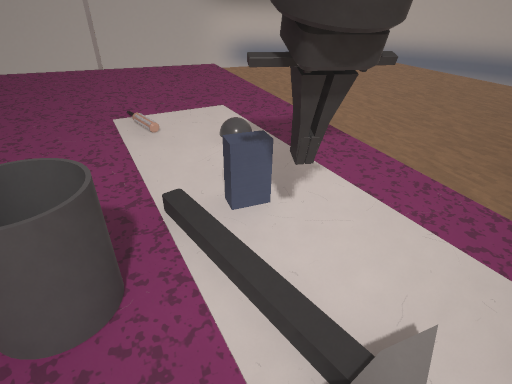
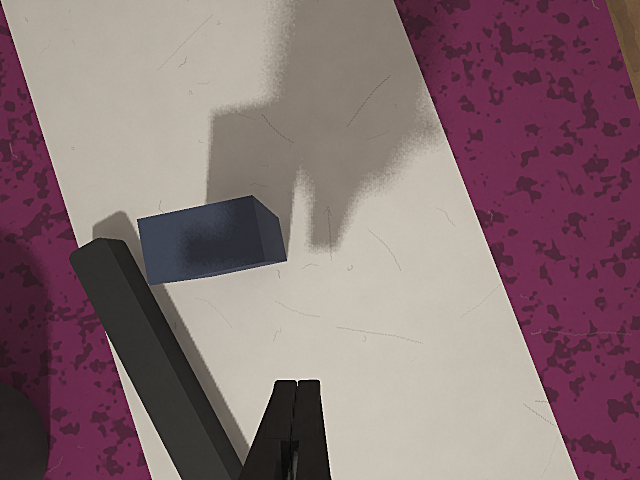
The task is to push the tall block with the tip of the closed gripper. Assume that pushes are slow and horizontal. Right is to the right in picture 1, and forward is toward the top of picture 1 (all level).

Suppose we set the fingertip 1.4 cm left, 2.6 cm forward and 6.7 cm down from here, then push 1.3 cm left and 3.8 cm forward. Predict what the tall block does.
It slides, and turns counterclockwise by about 50° (seen from above).
